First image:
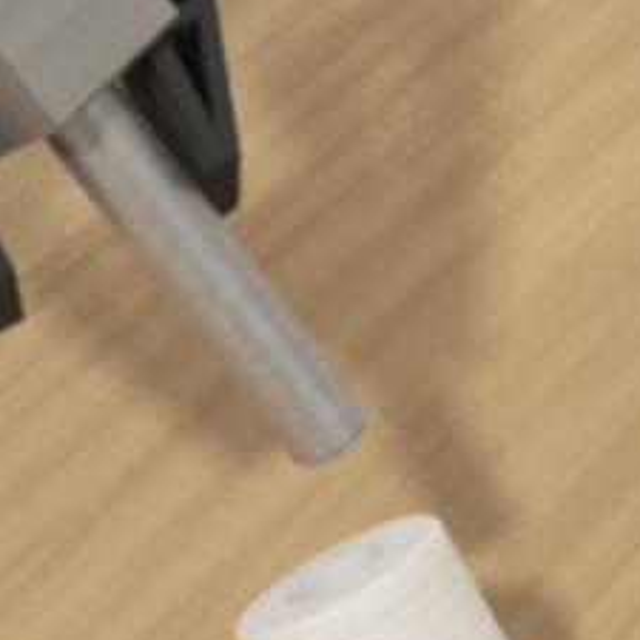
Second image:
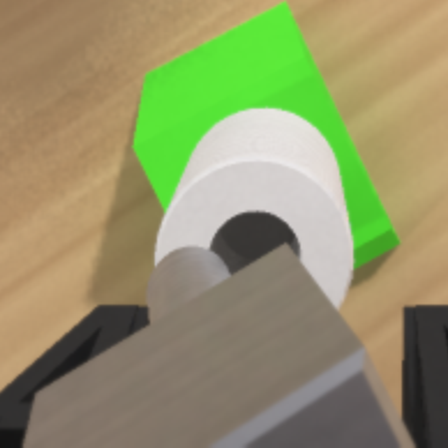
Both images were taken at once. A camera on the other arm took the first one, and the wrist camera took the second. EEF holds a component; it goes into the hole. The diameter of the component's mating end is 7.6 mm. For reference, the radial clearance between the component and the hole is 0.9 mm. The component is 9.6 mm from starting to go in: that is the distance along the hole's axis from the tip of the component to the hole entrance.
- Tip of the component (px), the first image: (337, 444)
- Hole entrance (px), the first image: (334, 574)
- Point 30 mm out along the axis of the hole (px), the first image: (160, 268)
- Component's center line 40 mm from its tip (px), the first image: (46, 67)
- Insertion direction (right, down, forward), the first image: [0.49, 0.85, 0.19]
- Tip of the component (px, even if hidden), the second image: (189, 288)
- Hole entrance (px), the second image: (254, 258)
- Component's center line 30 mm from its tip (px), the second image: (216, 399)
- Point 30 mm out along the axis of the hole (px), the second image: (240, 387)
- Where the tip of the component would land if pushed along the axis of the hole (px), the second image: (198, 256)
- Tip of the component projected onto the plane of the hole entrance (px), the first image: (391, 540)
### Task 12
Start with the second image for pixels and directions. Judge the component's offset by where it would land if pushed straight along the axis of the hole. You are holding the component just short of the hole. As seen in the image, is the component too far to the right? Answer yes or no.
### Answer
No
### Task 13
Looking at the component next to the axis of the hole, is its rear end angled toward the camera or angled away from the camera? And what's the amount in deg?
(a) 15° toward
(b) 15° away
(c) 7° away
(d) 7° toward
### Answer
d
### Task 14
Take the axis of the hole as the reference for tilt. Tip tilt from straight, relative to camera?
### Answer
7° away from the camera.
